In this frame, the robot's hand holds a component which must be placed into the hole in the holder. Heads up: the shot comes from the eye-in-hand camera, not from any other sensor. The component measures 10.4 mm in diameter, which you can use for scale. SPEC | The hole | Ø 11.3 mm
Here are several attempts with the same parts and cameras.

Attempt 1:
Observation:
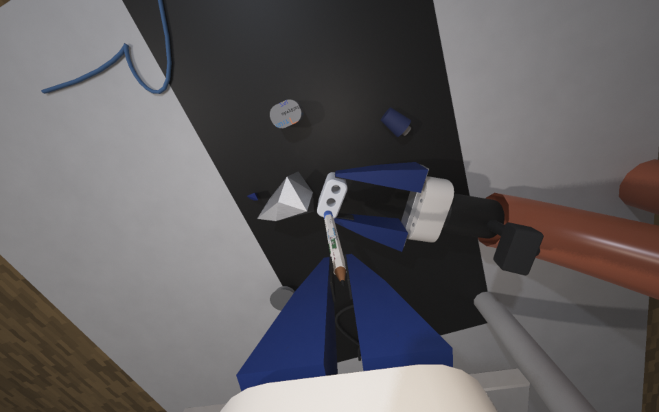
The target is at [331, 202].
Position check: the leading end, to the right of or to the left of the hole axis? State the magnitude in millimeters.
left, 3.4 mm
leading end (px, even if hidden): [328, 214]
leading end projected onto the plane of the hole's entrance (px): [328, 208]

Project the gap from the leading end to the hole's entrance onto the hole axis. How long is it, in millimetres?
Hard to tell from this far: probably 7 to 38 mm. A closer look would help.

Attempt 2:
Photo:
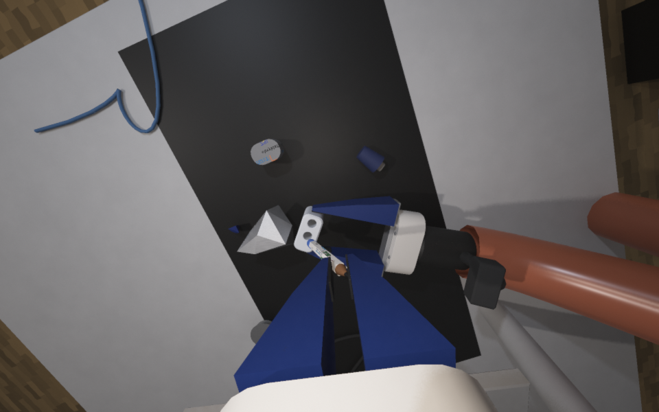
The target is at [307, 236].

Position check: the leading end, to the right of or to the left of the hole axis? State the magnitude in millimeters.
right, 5.5 mm
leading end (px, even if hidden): [310, 243]
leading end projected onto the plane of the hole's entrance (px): [312, 236]

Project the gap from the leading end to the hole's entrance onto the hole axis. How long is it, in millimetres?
Hard to tell from this far: probably 9 to 41 mm. A closer look would help.

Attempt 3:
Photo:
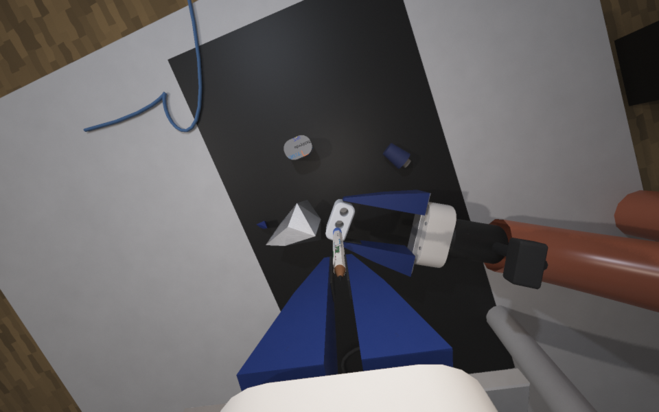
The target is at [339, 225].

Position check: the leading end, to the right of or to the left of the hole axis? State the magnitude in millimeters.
left, 3.4 mm
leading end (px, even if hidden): [337, 231]
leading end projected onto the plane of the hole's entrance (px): [337, 227]

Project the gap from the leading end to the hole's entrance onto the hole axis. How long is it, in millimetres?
Hard to tell when looking along the axis: probably 10 to 43 mm. A side view would settle it.

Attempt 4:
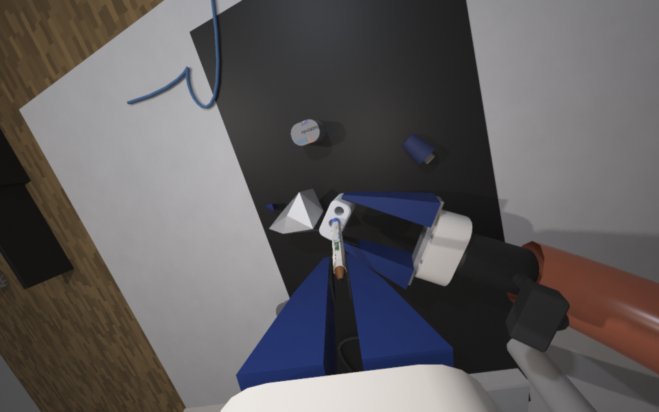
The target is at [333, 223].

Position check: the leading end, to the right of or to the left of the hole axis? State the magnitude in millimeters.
right, 3.3 mm
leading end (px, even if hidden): [335, 221]
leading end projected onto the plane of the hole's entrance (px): [336, 221]

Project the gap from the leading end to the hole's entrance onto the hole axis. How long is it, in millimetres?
Hard to tell from this far: probably 0 to 22 mm. A closer look would help.

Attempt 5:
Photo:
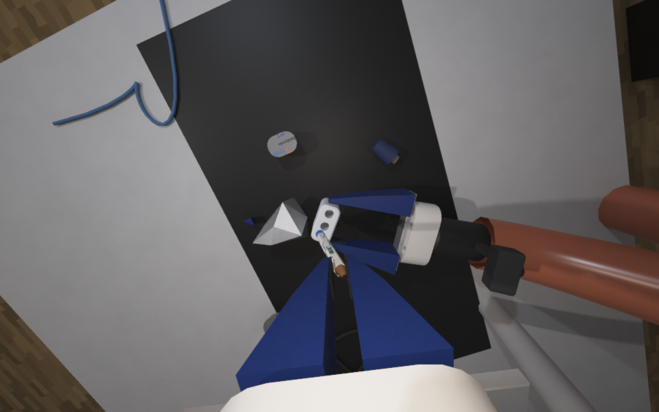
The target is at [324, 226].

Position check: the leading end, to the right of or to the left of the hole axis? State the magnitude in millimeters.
left, 5.7 mm
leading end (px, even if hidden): [319, 233]
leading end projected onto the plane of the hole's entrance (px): [320, 227]

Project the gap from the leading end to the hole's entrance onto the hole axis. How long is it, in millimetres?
Hard to tell from this far: probably 11 to 44 mm. A closer look would help.

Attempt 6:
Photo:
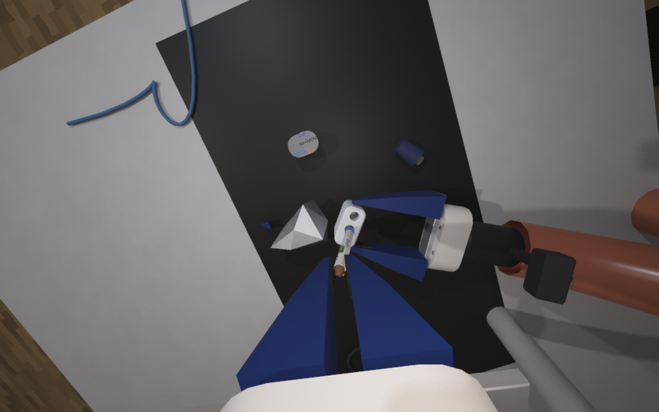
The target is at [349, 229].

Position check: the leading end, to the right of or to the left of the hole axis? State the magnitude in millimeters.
0.0 mm
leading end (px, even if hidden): [349, 231]
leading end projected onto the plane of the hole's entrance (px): [349, 229]

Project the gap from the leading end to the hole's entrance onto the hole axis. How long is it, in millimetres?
Hard to tell from this far: probably 0 to 25 mm. A closer look would help.

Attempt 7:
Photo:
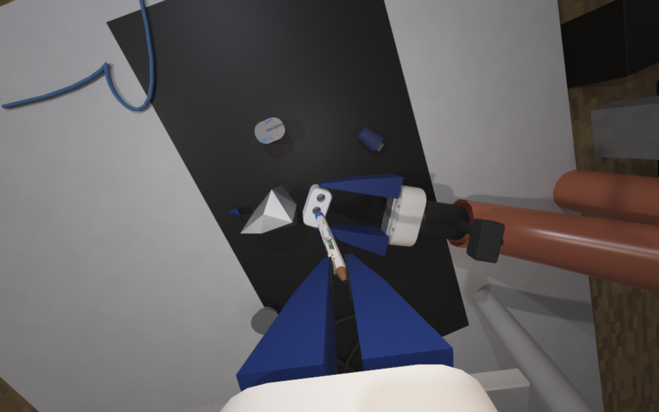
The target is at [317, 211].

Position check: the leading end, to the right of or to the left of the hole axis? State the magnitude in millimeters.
right, 1.0 mm
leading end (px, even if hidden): [319, 215]
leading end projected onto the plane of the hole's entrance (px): [317, 209]

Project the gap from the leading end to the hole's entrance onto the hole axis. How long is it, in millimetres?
Hard to tell from this far: probably 18 to 50 mm. A closer look would help.
